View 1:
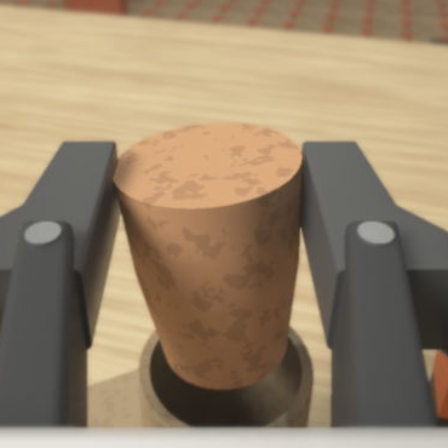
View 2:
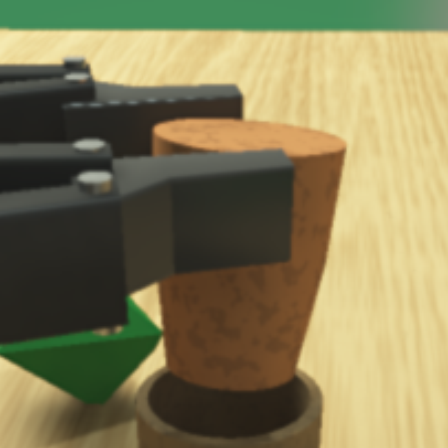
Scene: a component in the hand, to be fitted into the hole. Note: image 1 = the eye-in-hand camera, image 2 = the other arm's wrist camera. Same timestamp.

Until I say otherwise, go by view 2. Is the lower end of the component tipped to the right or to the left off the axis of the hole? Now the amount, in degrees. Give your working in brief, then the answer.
Lower end at (230, 364)
30 mm back along its center line: (244, 203)
If it were straight, that would be at (230, 208)
The difference has a component of 13.6 px to the right
At about 5.77 px/mm, that's 13.6 / 5.77 = 2.4 mm
Its top leans asin(2.4 / 30) = 5° that way, so its lower end points to the left
Answer: 5° left
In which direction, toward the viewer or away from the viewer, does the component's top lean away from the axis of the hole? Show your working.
Lower end at (230, 364)
30 mm back along its center line: (244, 203)
If it were straight, that would be at (230, 208)
The difference has a component of 6.3 px away from the viewer
At about 1.98 px/mm, that's 6.3 / 1.98 = 3.2 mm
Its top leans asin(3.2 / 30) = 6° that way, so its lower end points toward the viewer
Answer: away
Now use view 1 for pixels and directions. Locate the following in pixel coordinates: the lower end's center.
(225, 340)
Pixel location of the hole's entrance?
(225, 363)
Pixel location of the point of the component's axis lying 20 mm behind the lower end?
(217, 260)
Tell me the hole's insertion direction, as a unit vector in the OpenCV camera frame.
[0.00, 0.86, 0.51]
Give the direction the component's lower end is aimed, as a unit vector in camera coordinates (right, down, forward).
[0.09, 0.90, 0.43]
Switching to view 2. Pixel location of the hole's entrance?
(228, 395)
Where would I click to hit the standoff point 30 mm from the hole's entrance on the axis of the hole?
(229, 246)
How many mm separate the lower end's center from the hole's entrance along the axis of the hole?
6.7 mm
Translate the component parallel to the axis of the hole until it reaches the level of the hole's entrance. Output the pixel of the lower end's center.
(230, 394)
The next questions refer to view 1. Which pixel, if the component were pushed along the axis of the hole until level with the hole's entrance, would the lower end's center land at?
(225, 362)
